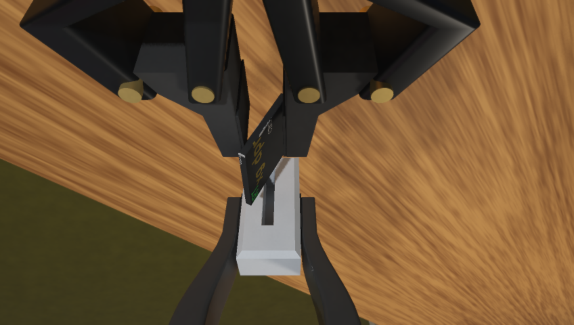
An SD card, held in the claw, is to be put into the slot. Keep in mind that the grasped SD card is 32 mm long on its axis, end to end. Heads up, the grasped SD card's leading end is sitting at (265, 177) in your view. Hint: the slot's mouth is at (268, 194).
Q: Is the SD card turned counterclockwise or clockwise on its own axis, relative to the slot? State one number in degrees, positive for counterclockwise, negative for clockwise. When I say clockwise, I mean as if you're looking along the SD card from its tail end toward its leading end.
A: -27

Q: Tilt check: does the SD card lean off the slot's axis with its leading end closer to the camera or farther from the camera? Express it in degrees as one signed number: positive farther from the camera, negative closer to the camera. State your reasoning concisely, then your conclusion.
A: Leading end at (265, 177)
30 mm back along its center line: (264, 126)
If it were straight, that would be at (260, 113)
The difference has a component of 11.9 px closer to the camera
At about 2.4 px/mm, that's 11.9 / 2.4 = 5.0 mm
Its tail end leans asin(5.0 / 30) = 10° that way, so its leading end points farther from the camera
=> 10

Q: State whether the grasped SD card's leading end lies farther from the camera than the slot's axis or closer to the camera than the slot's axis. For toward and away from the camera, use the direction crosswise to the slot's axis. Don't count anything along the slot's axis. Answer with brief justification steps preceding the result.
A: Leading end at (265, 177), slot at (268, 194)
Gap along the axis ≈ 12.1 mm
Pushed straight in, it lands at (267, 197)
Its miss has a component of 2.0 px closer to the camera
Scale that way ≈ 2.16 px/mm
Offset = 2.0 / 2.16 = 0.9 mm
=> Closer

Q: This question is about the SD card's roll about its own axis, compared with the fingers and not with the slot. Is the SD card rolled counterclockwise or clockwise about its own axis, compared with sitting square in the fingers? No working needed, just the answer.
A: Clockwise

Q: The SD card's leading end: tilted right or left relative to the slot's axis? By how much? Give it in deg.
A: Left, 1°

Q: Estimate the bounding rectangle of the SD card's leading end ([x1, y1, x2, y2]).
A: [245, 151, 284, 206]

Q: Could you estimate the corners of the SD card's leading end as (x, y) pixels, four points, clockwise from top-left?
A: (279, 151), (284, 153), (251, 206), (245, 203)

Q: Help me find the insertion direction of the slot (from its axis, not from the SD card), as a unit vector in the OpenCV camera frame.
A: [0.00, 0.64, 0.77]

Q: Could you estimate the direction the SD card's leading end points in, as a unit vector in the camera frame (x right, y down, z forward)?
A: [-0.04, 0.51, 0.86]

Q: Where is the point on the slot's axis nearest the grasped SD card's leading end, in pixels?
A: (267, 175)

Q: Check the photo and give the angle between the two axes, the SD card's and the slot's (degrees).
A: 10°

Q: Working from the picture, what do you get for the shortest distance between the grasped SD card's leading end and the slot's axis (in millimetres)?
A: 1.1 mm
